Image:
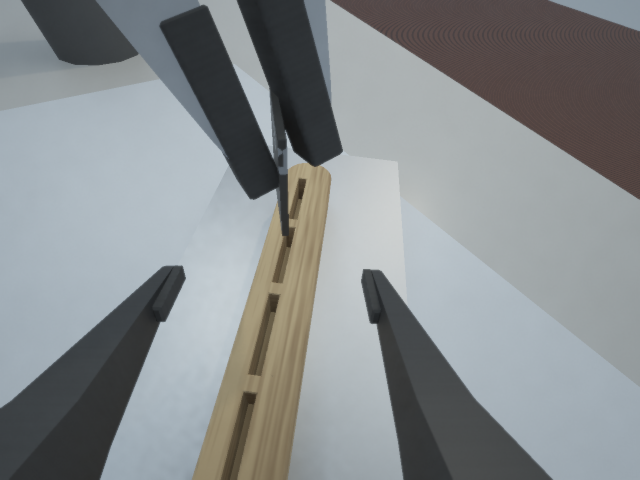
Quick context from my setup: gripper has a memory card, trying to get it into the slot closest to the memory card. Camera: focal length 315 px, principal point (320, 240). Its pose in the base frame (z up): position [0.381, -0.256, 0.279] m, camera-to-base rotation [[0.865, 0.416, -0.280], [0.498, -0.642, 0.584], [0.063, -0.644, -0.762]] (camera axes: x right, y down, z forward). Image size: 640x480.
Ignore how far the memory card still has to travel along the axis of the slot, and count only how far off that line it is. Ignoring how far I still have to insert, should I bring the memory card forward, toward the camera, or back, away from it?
I should bring it forward.

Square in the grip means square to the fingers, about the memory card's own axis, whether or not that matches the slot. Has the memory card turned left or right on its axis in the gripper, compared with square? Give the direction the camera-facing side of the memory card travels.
left

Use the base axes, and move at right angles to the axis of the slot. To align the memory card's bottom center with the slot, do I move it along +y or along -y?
-y

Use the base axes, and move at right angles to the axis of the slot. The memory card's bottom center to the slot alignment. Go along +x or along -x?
+x

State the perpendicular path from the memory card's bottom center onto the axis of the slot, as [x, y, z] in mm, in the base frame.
[1.5, -1.4, 0.0]

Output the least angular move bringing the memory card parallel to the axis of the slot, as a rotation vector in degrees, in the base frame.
[-1, 0, 0]

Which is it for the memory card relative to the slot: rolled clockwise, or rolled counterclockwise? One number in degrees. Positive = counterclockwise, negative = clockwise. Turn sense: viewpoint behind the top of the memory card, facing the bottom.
+17

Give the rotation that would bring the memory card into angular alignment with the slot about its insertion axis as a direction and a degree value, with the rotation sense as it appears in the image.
clockwise 17 deg
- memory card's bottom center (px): (281, 207)
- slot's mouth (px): (284, 252)
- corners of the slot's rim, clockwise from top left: (286, 226), (295, 227), (282, 283), (271, 281)
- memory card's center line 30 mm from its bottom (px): (277, 118)
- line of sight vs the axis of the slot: 38°
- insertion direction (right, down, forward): [-0.06, 0.64, 0.76]
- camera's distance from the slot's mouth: 11.4 cm
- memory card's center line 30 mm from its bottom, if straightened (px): (278, 118)
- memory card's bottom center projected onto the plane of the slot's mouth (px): (283, 248)
